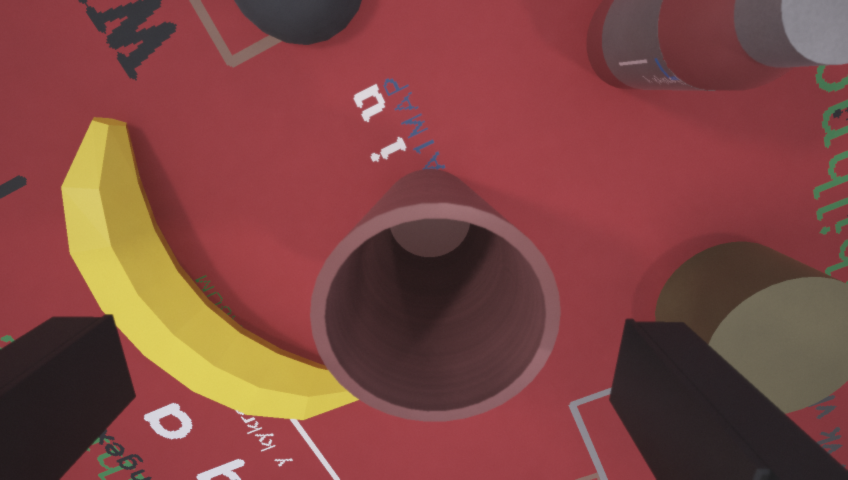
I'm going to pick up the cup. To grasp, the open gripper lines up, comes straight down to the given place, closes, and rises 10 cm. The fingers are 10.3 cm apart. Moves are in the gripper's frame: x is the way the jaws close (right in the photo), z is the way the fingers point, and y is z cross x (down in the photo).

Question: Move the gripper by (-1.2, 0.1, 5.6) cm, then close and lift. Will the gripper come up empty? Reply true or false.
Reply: true
